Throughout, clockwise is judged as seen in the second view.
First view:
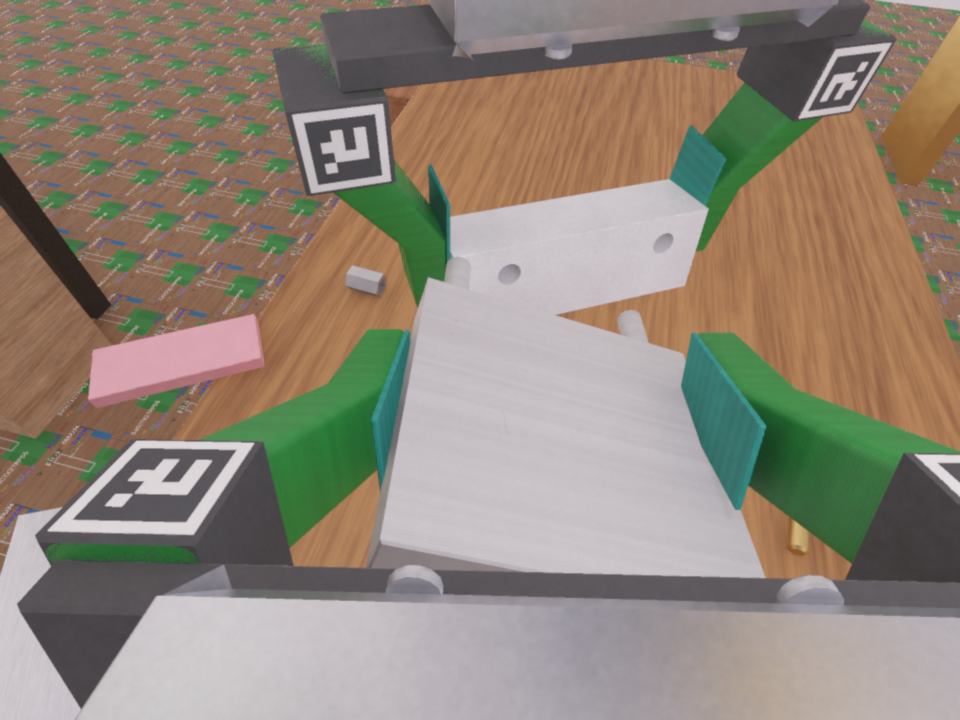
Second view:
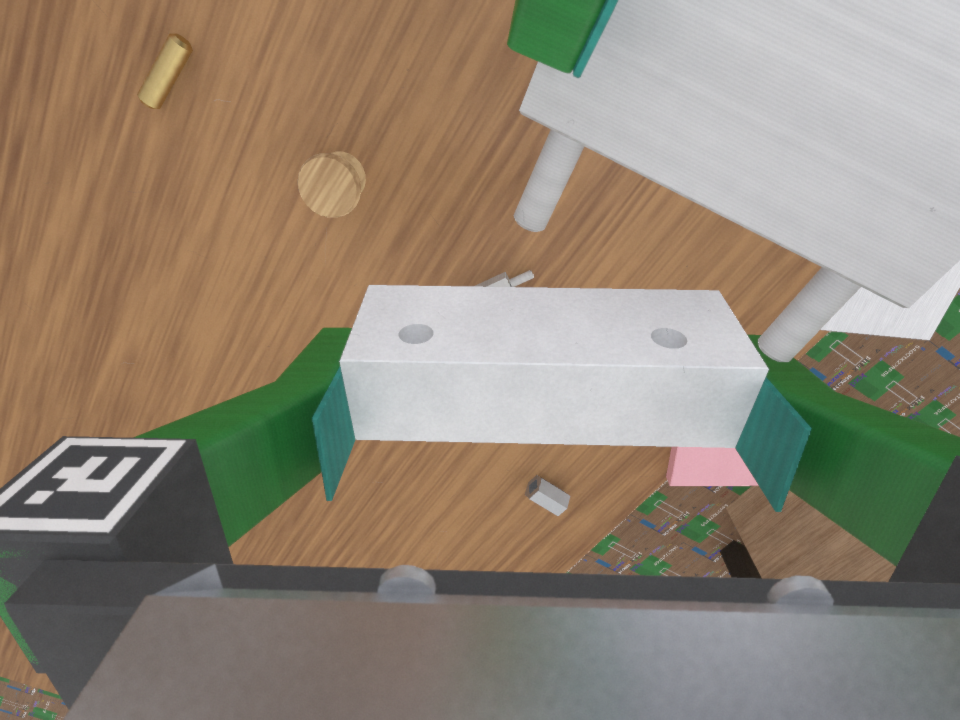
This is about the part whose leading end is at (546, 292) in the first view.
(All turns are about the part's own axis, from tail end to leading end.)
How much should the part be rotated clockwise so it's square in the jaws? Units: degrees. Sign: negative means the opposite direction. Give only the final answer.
-20
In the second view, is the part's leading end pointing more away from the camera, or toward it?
Away
